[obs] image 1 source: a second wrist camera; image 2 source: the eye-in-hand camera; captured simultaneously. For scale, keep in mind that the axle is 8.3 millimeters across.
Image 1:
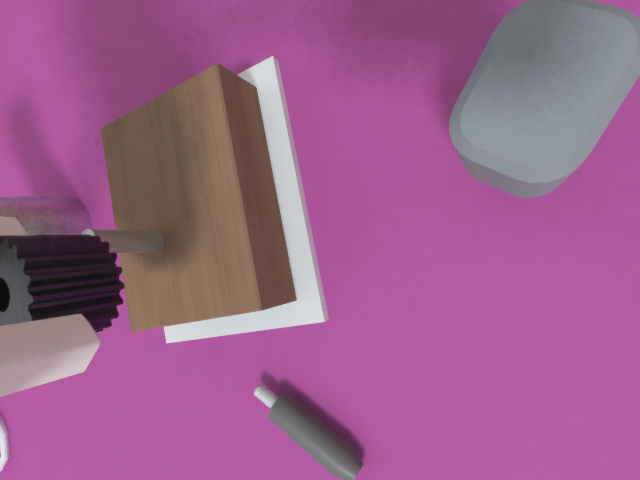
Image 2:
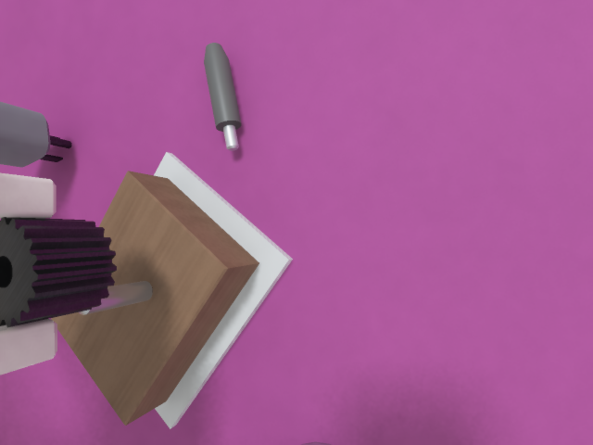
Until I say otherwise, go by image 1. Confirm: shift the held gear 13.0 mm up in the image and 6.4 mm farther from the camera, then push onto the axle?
Yes. It's already straight, so go ahead.
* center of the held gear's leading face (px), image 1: [93, 283]
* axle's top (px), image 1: [83, 241]
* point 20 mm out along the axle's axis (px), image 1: [7, 242]
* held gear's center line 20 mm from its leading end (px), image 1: [14, 293]
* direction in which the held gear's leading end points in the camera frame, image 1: [0.45, -0.03, 0.89]
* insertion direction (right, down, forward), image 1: [0.44, -0.01, 0.90]
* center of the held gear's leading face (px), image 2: [84, 264]
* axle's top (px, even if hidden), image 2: [79, 303]
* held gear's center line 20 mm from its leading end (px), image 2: [15, 270]
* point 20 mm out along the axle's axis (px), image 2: [9, 317]
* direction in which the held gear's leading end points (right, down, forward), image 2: [0.38, 0.02, 0.92]
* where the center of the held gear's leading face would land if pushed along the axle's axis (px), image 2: [89, 264]
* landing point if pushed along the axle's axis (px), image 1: [97, 282]

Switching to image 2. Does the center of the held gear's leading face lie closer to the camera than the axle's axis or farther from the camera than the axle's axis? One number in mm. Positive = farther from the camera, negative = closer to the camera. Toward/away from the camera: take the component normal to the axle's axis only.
-7.1
